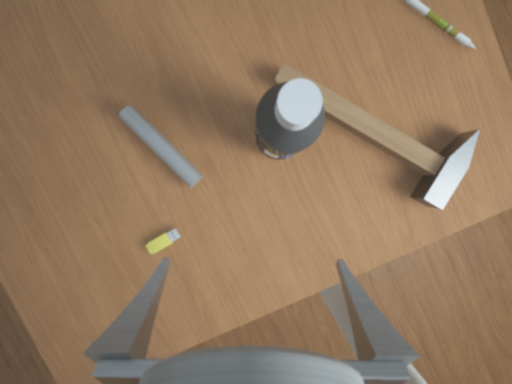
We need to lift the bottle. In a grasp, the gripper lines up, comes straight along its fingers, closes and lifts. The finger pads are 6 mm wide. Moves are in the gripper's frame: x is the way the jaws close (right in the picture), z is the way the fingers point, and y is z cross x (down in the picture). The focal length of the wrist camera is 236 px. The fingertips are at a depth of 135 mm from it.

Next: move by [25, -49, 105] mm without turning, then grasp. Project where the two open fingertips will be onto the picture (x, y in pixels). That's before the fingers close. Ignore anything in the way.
[226, 108] and [347, 110]

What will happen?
It's held firmly, and lifts cleanly.

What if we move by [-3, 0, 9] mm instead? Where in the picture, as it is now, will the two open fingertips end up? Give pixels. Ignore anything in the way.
[170, 247] and [328, 248]

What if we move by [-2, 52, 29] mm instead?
[191, 267] and [309, 268]

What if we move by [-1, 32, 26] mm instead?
[187, 255] and [315, 256]

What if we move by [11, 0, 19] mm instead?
[195, 234] and [345, 236]

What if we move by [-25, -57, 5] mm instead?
[88, 171] and [306, 174]

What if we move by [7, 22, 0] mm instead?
[188, 281] and [339, 282]

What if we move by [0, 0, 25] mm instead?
[180, 227] and [326, 229]

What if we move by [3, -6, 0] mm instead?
[172, 253] and [344, 254]
